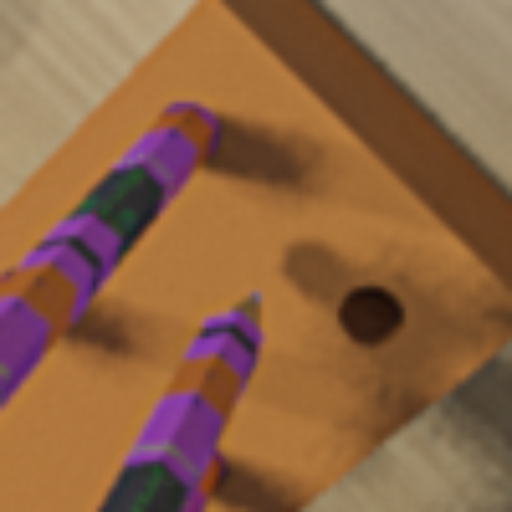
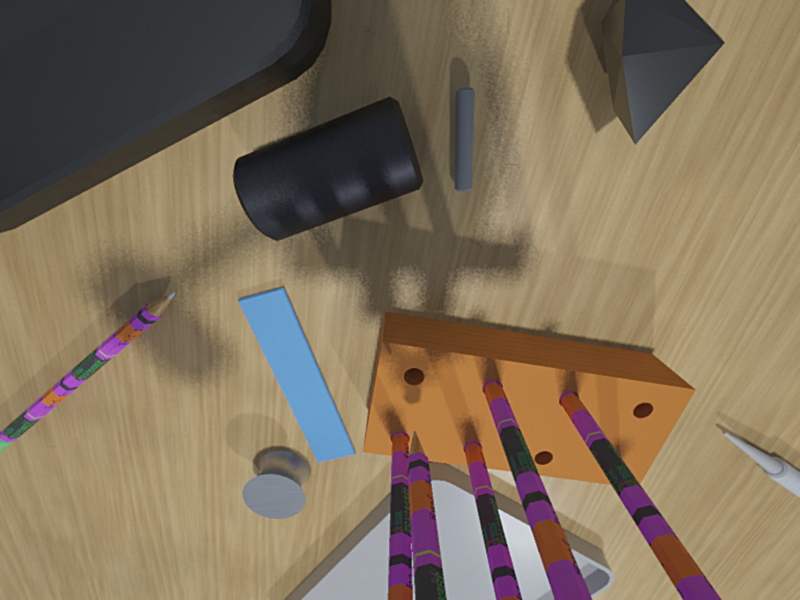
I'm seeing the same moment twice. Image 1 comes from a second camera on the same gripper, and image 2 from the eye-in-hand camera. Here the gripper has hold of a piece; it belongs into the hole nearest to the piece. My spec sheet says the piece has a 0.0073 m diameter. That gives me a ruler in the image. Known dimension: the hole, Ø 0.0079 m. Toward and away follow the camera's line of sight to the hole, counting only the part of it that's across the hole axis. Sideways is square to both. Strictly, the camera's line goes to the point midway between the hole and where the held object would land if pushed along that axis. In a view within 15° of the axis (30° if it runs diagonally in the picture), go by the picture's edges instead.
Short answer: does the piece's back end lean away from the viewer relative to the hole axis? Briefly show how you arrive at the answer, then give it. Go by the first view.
Leading end at [257, 294]
30 mm back along its center line: [196, 409]
If it were straight, that would be at [195, 398]
The difference has a component of 9.0 px away from the viewer
At about 9.05 px/mm, that's 9.0 / 9.05 = 1.0 mm
Its back end leans asin(1.0 / 30) = 2° that way, so its leading end points toward the viewer
Final answer: Yes
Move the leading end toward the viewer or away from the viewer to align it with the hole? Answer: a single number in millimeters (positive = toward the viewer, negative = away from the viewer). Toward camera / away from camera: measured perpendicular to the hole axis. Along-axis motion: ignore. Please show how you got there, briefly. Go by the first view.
The first view: leading end at [257, 294], hole at [371, 316]
The second view: leading end at [414, 431], hole at [414, 376]
Let g be the gap along the axis, d the offset away from the first view's camera, and s the offset to the right in the first view
s ≈ -12.8 mm
In the first view it looks 2.6 mm out along the axis: 0.38 g + 0.92 d + 0.07 s = 2.6
In the second view it looks 19.1 mm out along the axis: 0.57 g - 0.09 d - 0.82 s = 19.1
Solving: g = 14.7 mm, d = -2.3 mm
Final answer: -2.3
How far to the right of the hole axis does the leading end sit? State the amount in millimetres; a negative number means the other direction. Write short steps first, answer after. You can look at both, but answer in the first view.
Leading end at [257, 294], hole at [371, 316]
Gap along the axis ≈ 14.8 mm
Pushed straight in, it lands at [282, 252]
Its miss has a component of 108.4 px to the left
Scale that way ≈ 8.48 px/mm
Offset = 108.4 / 8.48 = 12.8 mm
Final answer: -12.8
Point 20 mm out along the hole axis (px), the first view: [344, 380]
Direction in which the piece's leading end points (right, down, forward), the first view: [0.32, -0.41, 0.86]
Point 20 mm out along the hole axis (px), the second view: [416, 412]
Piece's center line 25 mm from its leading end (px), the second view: [420, 491]
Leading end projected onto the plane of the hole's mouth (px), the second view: [413, 404]
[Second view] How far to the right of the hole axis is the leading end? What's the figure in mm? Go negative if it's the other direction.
-0.9
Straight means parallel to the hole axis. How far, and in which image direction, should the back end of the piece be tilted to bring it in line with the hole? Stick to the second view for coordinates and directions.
2° to the left
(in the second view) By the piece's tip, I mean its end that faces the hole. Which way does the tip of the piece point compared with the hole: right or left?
Left
